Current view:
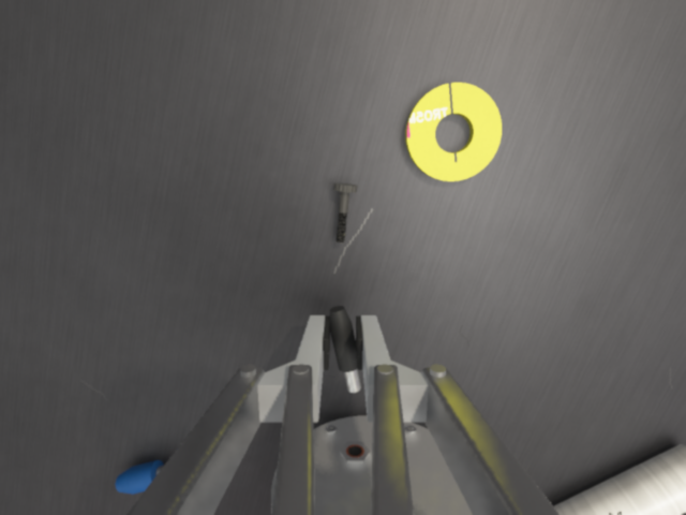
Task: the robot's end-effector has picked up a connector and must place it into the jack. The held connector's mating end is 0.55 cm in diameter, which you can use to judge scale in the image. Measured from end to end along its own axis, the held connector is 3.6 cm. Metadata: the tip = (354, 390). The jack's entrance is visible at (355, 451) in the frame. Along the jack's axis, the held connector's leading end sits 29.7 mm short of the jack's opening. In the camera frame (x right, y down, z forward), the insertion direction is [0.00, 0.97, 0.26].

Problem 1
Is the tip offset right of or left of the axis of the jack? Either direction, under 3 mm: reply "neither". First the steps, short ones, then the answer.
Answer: Tip at (354, 390), jack at (355, 451)
Gap along the axis ≈ 29.7 mm
Pushed straight in, it lands at (354, 452)
Its miss has a component of 0.8 px left
Scale that way ≈ 2.36 px/mm
Offset = 0.8 / 2.36 = 0.3 mm
Final answer: neither
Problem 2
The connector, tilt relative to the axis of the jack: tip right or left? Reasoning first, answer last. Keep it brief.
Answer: Tip at (354, 390)
30 mm back along its center line: (340, 322)
If it were straight, that would be at (355, 321)
The difference has a component of 15.4 px left
At about 2.6 px/mm, that's 15.4 / 2.6 = 5.9 mm
Its rear end leans asin(5.9 / 30) = 11° that way, so its tip points right
Final answer: right
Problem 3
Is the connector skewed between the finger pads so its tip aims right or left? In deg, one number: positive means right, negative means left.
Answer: +11
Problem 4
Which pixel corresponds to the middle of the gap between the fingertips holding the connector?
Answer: (342, 329)
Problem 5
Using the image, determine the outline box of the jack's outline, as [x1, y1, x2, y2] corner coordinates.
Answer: [348, 446, 362, 456]
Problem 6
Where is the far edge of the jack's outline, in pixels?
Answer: (355, 445)
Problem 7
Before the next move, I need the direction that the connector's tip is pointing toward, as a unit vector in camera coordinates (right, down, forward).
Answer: [0.20, 0.95, 0.25]
